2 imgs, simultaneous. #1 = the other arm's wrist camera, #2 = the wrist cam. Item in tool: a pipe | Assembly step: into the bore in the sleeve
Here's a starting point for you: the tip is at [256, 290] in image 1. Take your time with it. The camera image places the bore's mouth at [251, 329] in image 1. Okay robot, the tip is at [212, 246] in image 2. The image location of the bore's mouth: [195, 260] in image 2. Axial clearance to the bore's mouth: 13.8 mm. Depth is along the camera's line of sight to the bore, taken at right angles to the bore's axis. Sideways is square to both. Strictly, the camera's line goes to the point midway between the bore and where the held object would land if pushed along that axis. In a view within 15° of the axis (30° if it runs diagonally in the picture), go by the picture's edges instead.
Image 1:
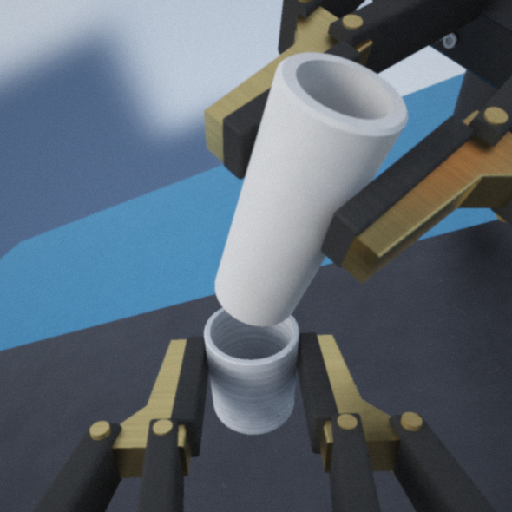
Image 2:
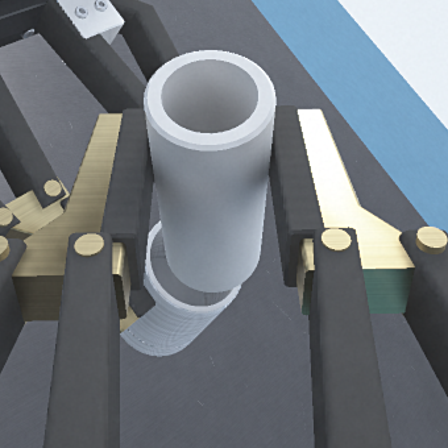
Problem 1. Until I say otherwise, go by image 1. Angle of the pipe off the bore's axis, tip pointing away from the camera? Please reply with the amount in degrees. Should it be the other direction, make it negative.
16
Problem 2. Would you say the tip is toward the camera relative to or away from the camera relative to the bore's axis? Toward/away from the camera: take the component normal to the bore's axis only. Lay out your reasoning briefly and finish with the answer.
Image 1: tip at [256, 290], bore at [251, 329]
Image 2: tip at [212, 246], bore at [195, 260]
Let g be the gap along the axis, d the offset away from image 1's camera, and s the offset to the right in image 1
s ≈ 1.9 mm
In image 1 it looks 11.3 mm out along the axis: 0.73 g + 0.68 d - 0.01 s = 11.3
In image 2 it looks 1.4 mm across the axis (right is positive): 0.98 d - 0.19 s = 1.4
Solving: g = 13.8 mm, d = 1.8 mm
So: away
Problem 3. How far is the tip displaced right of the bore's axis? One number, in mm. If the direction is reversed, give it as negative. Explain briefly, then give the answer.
Tip at [256, 290], bore at [251, 329]
Gap along the axis ≈ 13.8 mm
Pushed straight in, it lands at [257, 325]
Its miss has a component of 5.9 px right
Scale that way ≈ 3.18 px/mm
Offset = 5.9 / 3.18 = 1.9 mm
So: 1.9
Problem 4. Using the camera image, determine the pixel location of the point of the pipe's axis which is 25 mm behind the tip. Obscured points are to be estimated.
[282, 230]
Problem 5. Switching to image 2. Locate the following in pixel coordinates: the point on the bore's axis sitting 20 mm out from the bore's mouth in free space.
[221, 226]
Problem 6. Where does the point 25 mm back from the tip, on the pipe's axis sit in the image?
[211, 195]
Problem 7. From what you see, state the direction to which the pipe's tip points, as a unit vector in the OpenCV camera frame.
[0.01, 0.66, 0.75]
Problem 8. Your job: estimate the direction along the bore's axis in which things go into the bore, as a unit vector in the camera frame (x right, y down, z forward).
[-0.36, 0.62, 0.70]
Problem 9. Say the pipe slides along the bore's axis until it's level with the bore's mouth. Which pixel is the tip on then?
[194, 268]
